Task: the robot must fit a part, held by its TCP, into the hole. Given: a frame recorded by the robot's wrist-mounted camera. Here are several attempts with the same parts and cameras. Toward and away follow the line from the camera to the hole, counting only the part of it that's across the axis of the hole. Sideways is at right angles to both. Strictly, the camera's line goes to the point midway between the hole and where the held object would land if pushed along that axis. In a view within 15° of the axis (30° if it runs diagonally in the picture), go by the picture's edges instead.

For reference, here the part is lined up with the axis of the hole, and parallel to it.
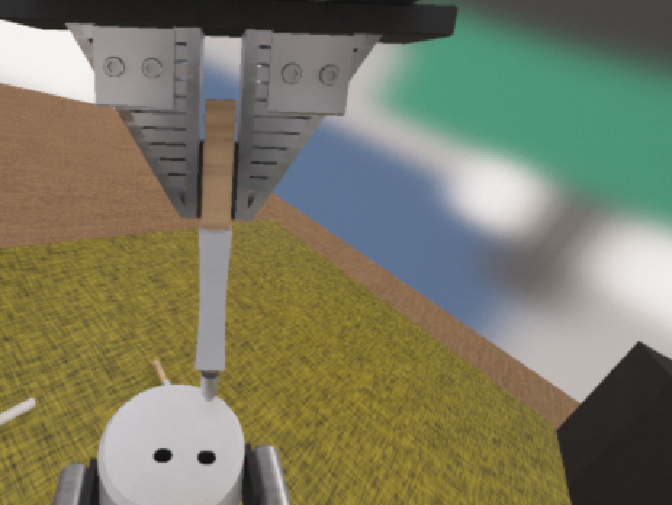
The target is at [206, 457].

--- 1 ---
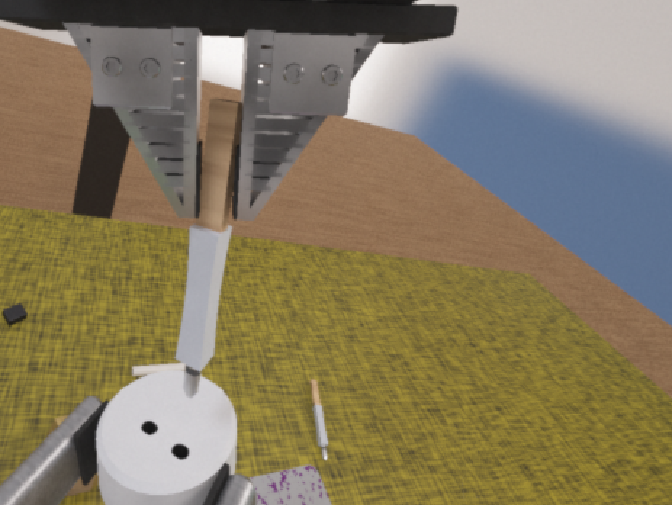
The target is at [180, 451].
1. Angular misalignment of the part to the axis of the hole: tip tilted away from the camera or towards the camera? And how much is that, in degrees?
2 deg away
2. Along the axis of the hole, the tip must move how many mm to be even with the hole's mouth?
21 mm

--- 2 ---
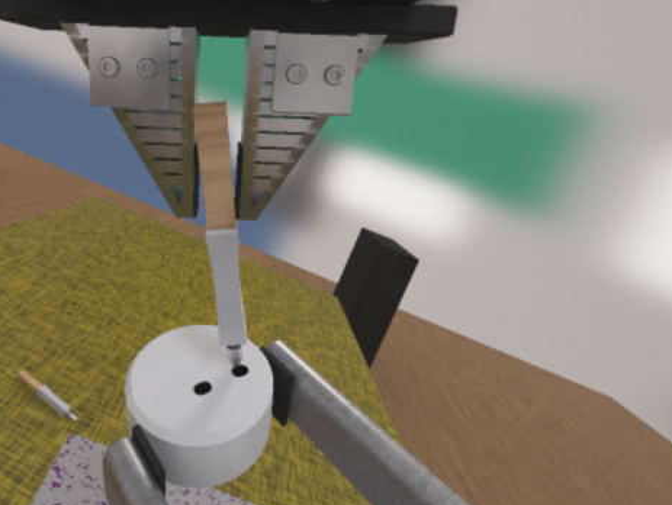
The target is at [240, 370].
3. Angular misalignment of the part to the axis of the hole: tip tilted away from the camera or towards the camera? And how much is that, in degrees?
10 deg away
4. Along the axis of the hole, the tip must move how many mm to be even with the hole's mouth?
1 mm

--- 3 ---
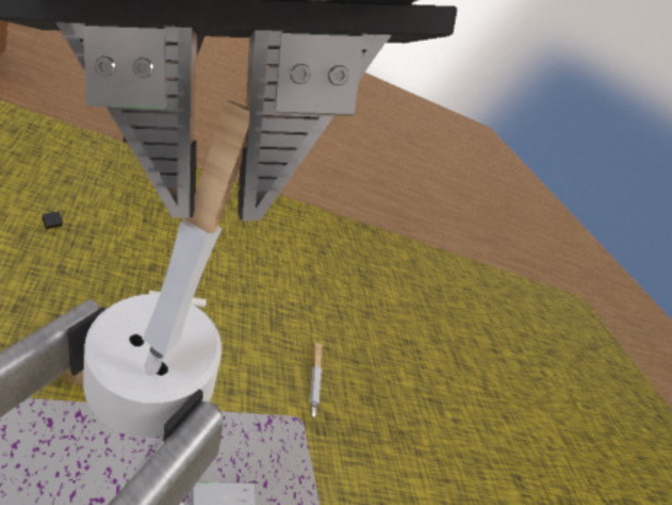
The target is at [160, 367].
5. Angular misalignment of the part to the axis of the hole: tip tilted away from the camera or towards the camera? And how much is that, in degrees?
0 deg
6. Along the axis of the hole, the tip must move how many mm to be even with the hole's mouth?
1 mm

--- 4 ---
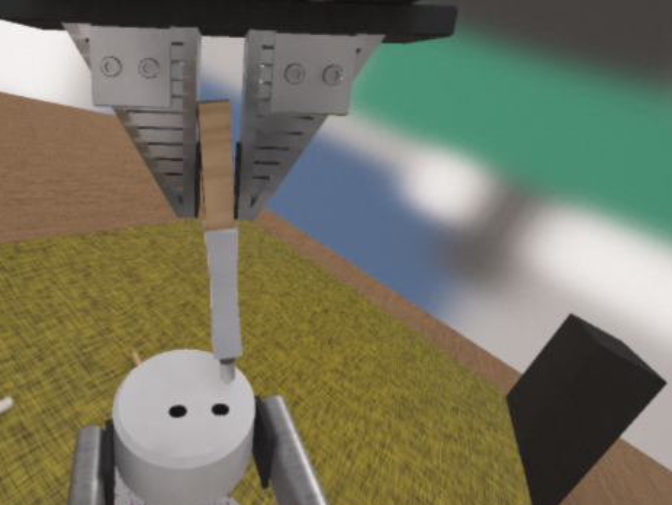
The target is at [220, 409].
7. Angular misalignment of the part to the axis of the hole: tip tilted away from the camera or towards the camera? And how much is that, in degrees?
6 deg away
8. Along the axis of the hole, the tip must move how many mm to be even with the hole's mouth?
12 mm

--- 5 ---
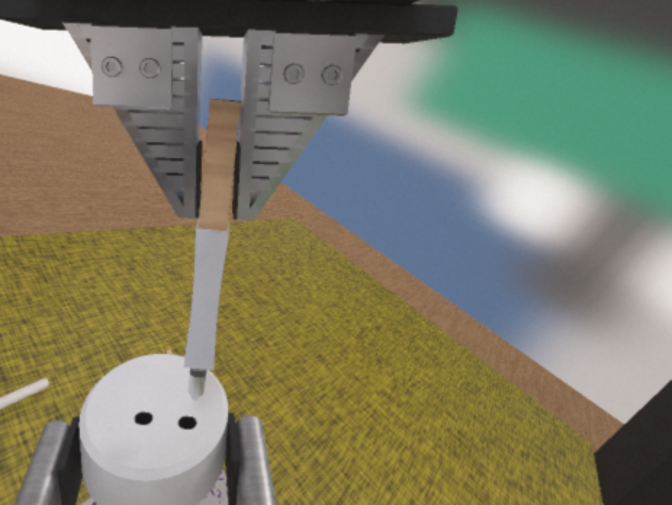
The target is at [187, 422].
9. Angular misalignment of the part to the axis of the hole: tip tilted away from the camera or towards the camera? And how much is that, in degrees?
0 deg
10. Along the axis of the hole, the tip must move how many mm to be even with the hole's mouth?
10 mm

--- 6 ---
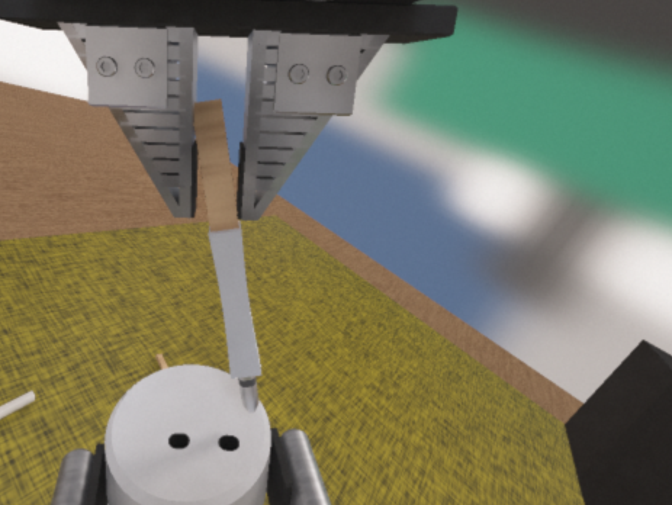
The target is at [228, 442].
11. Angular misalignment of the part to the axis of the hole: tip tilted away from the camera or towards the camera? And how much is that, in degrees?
3 deg towards
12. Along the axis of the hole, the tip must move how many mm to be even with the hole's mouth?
5 mm

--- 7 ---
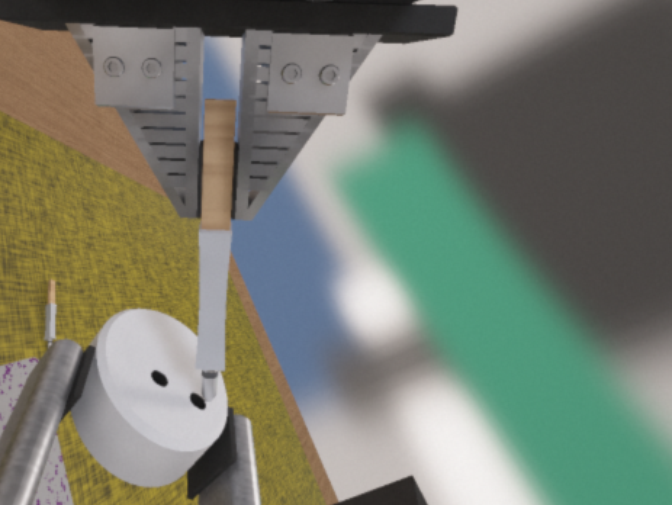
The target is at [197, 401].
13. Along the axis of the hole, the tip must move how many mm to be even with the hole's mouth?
2 mm
